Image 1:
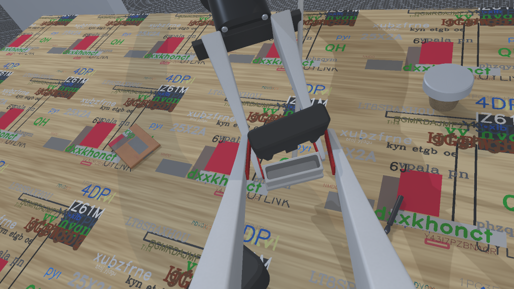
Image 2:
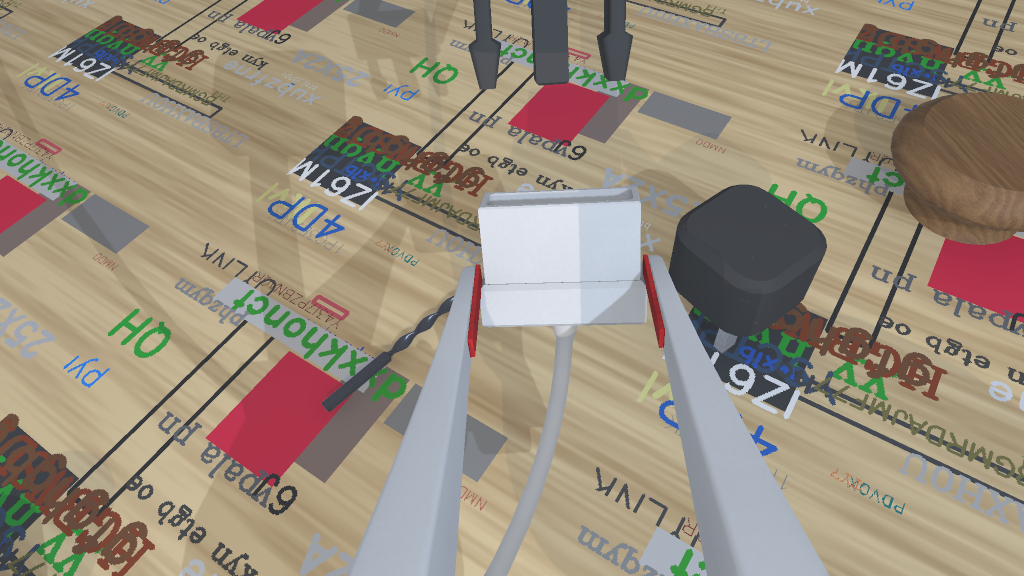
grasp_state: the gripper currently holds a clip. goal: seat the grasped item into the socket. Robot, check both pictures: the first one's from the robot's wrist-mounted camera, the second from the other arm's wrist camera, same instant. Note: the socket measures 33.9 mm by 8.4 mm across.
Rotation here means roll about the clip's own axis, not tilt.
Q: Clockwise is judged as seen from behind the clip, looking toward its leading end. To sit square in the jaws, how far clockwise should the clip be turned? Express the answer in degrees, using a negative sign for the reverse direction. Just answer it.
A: 18

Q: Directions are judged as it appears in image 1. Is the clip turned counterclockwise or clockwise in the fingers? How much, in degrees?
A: counterclockwise, 18°

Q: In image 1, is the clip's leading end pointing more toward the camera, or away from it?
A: away

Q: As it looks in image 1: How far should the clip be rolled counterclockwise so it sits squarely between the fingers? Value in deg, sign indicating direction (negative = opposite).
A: -18
